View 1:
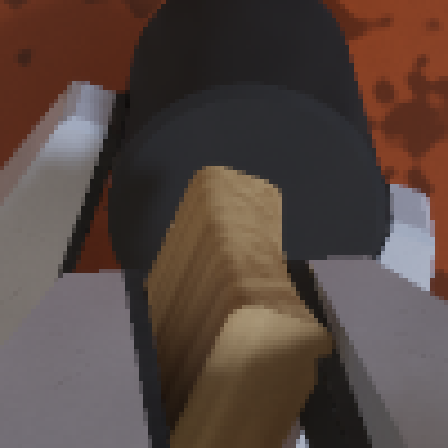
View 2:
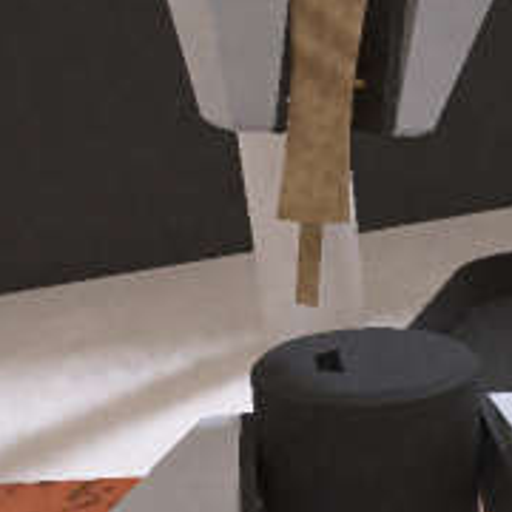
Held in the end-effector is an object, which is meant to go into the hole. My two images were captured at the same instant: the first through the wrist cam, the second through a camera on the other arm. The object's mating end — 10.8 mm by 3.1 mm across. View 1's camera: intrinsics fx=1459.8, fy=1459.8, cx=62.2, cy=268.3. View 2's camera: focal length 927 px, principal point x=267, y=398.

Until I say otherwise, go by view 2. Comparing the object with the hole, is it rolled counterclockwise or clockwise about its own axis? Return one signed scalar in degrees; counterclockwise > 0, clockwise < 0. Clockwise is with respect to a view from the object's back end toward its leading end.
-3
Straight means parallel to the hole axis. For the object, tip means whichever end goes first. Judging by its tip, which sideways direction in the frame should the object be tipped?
Right
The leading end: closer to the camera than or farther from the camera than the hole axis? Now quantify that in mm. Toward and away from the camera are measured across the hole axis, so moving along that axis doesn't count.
3.5 mm farther
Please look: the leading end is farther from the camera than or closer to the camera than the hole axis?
farther
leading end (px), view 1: x=190, y=212
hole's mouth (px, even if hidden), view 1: x=201, y=215
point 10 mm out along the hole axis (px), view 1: x=200, y=250
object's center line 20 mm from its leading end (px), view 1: x=209, y=298
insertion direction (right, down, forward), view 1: [0.10, -0.43, 0.90]
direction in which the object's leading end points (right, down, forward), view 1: [-0.02, -0.47, 0.88]
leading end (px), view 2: x=306, y=298
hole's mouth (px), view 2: x=328, y=361
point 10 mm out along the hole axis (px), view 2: x=324, y=295
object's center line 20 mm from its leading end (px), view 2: x=315, y=159
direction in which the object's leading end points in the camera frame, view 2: [-0.05, 0.94, 0.35]
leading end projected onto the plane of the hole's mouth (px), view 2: x=309, y=355
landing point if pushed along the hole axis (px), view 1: x=191, y=182
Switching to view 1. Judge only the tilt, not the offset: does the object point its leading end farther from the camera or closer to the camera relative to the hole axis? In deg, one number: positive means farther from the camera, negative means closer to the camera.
-3
